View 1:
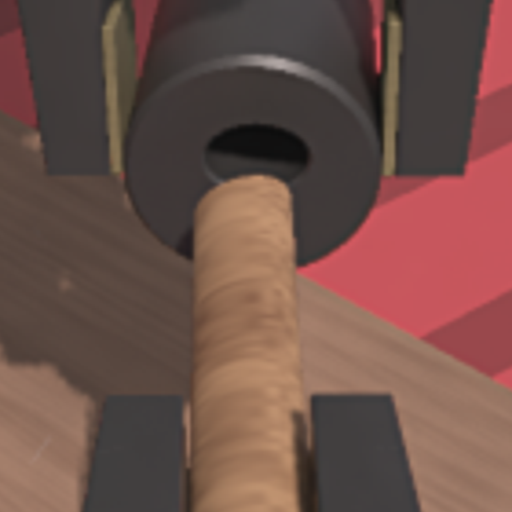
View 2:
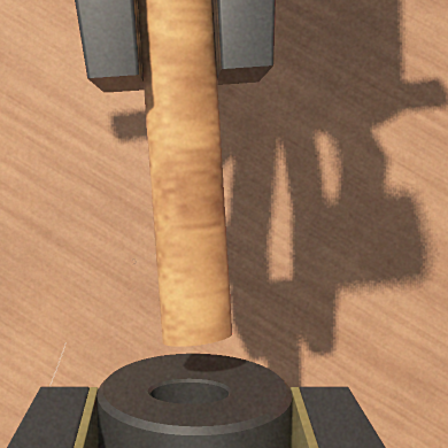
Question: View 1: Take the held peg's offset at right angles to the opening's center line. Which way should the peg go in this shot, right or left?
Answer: It should go right.

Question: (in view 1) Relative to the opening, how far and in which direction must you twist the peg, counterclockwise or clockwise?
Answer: Twist it 28° clockwise.

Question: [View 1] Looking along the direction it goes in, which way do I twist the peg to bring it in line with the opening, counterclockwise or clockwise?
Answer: Twist it 28° clockwise.

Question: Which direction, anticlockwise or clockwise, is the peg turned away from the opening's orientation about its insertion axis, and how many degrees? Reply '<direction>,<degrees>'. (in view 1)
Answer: anticlockwise,28

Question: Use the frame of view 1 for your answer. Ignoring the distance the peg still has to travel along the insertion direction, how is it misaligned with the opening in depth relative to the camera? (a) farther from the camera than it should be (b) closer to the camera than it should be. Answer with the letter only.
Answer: a

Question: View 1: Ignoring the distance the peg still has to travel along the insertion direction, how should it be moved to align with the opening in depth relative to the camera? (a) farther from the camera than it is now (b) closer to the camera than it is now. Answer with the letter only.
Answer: b

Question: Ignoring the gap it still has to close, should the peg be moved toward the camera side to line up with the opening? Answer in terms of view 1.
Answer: Yes

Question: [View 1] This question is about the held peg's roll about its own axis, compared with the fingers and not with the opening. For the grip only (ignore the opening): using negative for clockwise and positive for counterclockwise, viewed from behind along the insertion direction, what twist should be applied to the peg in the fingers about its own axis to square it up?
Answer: -28°

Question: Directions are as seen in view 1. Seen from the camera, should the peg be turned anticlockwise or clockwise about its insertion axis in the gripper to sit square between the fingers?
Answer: Clockwise

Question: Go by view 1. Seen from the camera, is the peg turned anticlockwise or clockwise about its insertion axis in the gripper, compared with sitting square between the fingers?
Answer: Anticlockwise

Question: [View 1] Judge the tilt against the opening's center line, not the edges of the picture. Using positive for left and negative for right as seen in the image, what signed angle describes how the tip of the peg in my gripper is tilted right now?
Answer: 4°

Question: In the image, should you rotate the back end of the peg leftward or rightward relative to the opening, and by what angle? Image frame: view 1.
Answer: Leftward, 4°

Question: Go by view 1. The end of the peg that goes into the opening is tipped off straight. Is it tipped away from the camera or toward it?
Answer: toward

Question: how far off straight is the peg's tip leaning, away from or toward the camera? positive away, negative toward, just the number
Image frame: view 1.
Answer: -4°
